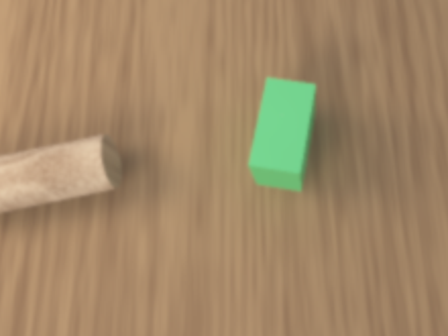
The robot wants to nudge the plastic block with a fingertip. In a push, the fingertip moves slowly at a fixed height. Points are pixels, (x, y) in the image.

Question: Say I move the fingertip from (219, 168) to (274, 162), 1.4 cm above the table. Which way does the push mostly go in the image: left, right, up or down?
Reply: right

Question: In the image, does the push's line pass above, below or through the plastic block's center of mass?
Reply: Below it

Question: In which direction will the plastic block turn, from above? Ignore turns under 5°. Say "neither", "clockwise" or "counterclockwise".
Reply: counterclockwise
